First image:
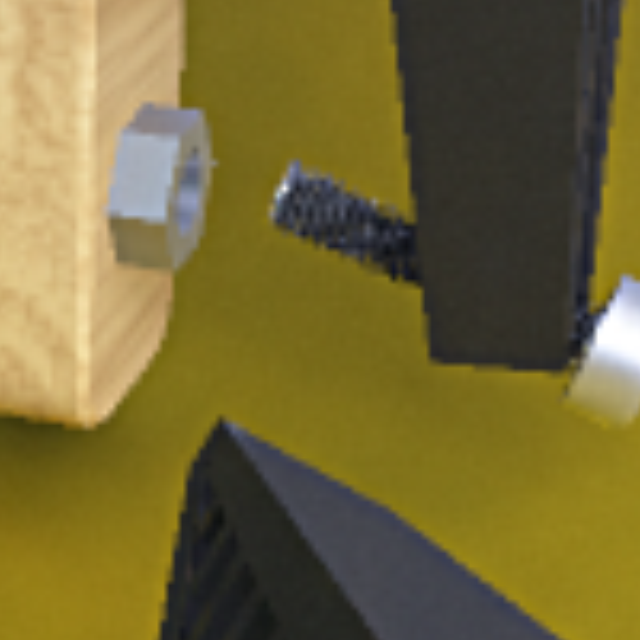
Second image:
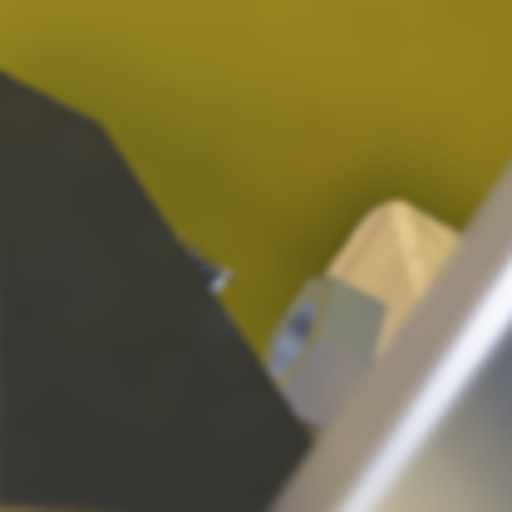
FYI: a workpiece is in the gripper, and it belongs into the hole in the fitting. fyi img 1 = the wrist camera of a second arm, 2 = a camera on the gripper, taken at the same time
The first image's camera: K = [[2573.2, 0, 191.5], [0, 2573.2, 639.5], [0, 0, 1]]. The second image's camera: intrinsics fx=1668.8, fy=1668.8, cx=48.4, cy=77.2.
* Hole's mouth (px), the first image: (189, 192)
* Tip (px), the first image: (281, 192)
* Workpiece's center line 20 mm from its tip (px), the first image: (449, 271)
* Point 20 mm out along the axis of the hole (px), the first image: (367, 219)
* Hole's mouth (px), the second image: (293, 338)
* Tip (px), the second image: (213, 300)
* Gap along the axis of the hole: 10.3 mm
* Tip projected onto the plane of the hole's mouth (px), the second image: (293, 345)
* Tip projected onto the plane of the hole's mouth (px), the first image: (190, 178)
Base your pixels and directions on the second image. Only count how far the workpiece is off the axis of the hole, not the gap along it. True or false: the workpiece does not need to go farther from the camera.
False
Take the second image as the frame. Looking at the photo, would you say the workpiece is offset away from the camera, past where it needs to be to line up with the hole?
No
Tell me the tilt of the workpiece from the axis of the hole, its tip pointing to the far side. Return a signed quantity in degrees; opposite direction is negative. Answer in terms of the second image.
-17
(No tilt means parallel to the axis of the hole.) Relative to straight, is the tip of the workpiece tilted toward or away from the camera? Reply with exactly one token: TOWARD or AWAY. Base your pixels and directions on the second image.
TOWARD
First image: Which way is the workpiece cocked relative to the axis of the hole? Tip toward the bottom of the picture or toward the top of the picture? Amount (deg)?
Up, 16 deg
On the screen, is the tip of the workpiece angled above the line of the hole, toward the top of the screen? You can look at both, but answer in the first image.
Yes
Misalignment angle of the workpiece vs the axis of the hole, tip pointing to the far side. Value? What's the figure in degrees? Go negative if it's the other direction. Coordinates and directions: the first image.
-8
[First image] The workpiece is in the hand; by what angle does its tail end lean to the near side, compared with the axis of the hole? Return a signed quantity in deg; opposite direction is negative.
-8
